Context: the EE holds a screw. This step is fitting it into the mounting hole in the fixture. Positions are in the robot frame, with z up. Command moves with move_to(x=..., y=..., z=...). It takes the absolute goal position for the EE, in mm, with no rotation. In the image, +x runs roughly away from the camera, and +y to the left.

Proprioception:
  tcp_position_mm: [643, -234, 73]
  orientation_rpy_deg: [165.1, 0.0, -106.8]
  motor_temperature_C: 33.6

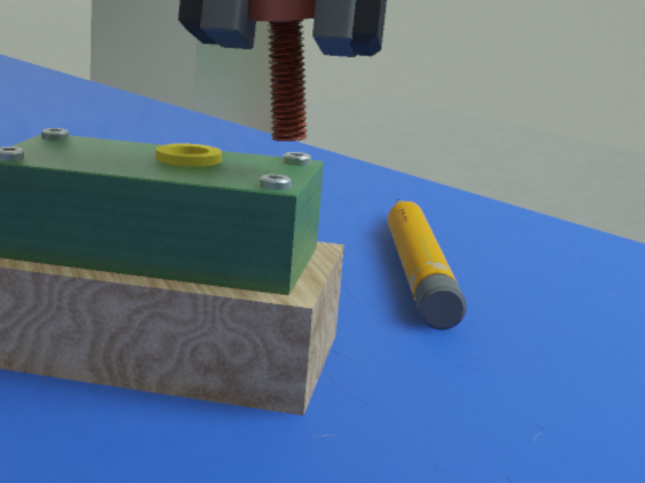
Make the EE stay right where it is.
move_to(x=643, y=-234, z=73)

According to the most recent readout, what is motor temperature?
33.6 C
